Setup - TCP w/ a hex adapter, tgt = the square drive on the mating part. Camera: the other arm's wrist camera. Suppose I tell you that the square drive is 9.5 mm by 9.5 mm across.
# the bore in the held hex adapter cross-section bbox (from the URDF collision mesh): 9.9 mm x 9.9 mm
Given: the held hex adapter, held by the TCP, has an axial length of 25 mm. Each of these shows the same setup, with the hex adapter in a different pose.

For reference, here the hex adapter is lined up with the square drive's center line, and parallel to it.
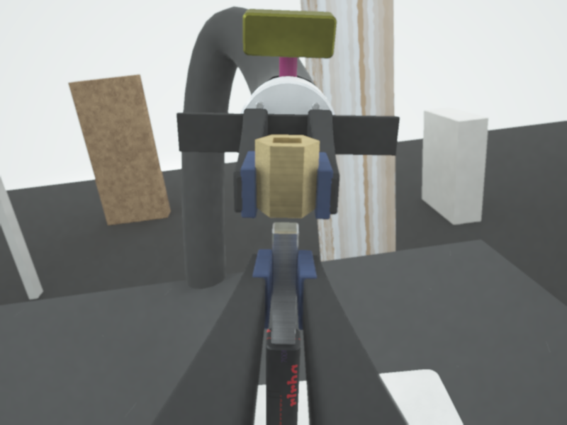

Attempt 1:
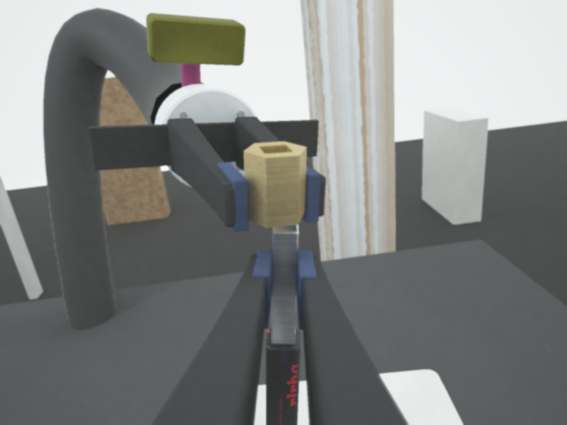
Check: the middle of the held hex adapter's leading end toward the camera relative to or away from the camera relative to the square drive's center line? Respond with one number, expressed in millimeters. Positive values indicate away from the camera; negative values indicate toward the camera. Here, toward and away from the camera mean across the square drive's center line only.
-0.7

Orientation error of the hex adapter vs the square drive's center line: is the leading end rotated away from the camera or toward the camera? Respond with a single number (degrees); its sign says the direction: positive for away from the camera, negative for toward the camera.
+2

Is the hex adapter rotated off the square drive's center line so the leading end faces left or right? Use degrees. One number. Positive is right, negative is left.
+1

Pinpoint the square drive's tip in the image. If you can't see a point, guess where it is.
[285, 226]

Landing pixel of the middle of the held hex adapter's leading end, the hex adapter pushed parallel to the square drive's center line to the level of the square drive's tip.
[275, 227]

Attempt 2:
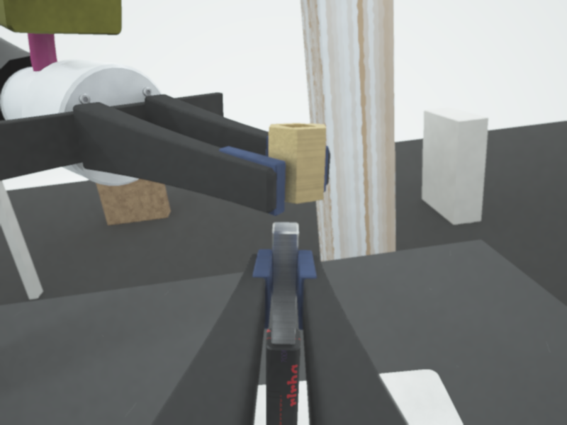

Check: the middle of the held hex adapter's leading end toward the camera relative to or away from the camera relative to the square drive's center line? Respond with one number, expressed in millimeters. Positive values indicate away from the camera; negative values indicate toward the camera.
+1.4

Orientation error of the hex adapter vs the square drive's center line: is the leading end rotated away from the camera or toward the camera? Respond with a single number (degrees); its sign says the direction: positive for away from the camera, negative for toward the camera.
-3

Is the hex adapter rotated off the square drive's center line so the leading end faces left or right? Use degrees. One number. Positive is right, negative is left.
0

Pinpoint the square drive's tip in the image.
[285, 226]

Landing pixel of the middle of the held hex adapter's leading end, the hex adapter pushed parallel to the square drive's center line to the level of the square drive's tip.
[295, 225]

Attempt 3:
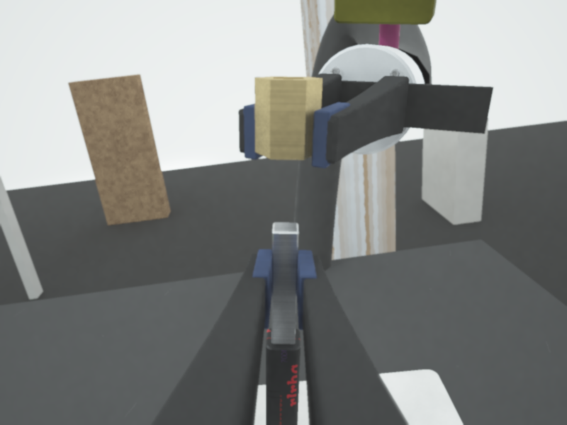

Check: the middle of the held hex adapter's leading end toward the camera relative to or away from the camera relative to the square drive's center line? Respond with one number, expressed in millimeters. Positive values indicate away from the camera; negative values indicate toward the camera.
+0.1

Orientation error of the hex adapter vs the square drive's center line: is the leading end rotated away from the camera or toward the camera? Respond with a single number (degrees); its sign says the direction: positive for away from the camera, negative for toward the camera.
0

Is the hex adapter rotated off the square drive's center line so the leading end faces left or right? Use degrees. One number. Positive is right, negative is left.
0

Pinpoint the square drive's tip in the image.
[285, 226]

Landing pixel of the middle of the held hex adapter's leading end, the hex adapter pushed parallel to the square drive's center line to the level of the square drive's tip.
[285, 226]
